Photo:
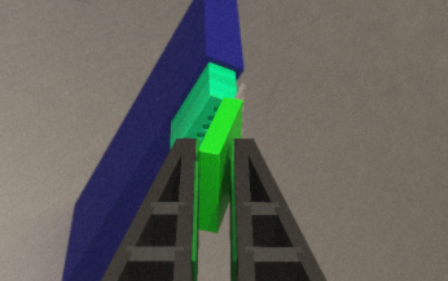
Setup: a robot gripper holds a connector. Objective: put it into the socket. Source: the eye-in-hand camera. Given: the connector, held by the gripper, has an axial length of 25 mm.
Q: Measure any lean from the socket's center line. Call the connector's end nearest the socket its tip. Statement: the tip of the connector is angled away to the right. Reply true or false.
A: true

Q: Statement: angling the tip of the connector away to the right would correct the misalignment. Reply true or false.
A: false

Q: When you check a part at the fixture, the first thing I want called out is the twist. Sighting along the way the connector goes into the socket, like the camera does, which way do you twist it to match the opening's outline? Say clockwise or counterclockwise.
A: clockwise

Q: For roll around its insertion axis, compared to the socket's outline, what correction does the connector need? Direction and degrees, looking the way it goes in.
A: Clockwise 27°

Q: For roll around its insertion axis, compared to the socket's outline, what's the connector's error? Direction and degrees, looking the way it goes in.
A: Counterclockwise 27°

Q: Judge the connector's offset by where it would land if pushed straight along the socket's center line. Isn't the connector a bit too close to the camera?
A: Yes

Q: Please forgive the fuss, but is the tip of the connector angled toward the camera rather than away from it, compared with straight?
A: No

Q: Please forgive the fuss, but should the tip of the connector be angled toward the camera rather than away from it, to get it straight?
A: Yes

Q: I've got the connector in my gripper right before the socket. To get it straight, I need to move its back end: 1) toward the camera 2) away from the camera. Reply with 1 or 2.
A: 2

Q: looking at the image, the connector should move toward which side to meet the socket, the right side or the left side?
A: the left side

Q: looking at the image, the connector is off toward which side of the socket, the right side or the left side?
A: the right side

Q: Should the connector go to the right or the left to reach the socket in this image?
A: The left
